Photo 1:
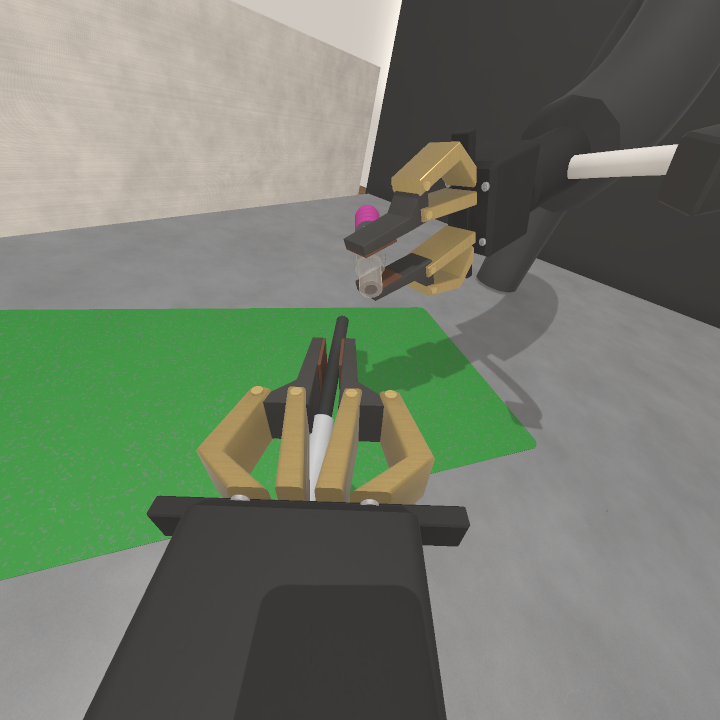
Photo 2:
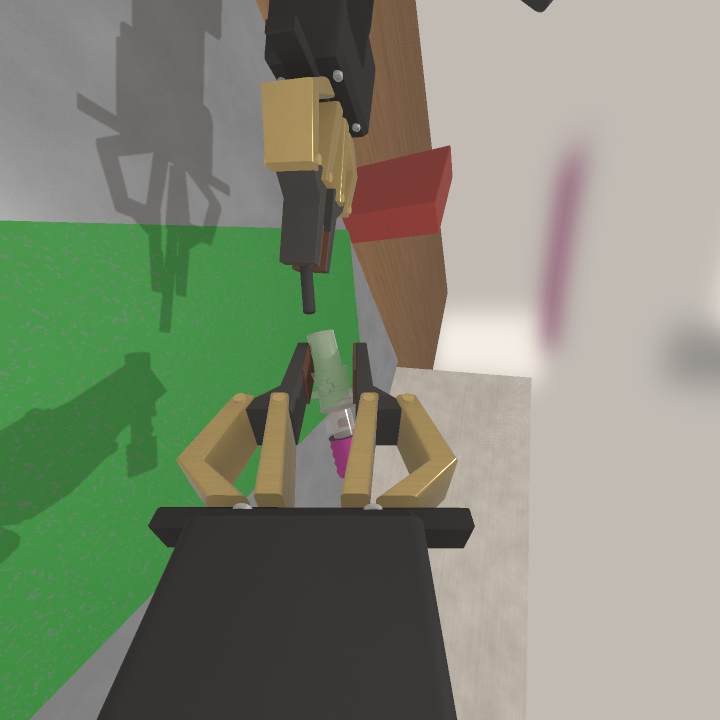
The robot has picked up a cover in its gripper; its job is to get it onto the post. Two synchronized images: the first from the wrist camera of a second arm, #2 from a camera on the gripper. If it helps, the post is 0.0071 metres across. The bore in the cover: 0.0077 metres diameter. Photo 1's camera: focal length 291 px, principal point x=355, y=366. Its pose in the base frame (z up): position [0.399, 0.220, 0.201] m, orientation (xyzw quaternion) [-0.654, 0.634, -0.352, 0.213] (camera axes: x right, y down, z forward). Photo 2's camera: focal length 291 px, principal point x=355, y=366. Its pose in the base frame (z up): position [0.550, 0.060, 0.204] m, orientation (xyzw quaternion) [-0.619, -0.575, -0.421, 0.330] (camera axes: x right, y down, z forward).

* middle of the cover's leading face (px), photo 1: x=370, y=289
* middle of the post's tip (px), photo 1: x=342, y=319
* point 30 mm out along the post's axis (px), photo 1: x=349, y=288
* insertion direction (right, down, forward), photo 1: [-0.11, 0.78, -0.62]
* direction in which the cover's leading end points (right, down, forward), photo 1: [0.01, 0.85, -0.52]
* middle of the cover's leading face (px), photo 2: x=320, y=332
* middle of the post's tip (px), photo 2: x=309, y=313
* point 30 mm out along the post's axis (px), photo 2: x=313, y=365
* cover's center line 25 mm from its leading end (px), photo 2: x=331, y=380
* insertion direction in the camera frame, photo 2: [-0.08, -1.00, 0.05]
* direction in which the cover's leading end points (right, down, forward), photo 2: [-0.24, -0.97, -0.03]
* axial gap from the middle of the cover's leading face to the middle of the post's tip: 14.9 mm
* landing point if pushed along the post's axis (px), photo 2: x=317, y=304
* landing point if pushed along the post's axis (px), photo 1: x=368, y=306

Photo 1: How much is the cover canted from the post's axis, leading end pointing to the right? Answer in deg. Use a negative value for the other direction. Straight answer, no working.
7

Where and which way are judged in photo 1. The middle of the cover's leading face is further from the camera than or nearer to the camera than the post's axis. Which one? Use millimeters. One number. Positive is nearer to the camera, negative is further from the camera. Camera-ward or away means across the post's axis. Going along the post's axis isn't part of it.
13.0

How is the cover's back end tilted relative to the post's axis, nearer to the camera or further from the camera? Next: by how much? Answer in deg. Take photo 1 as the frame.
7 degrees nearer
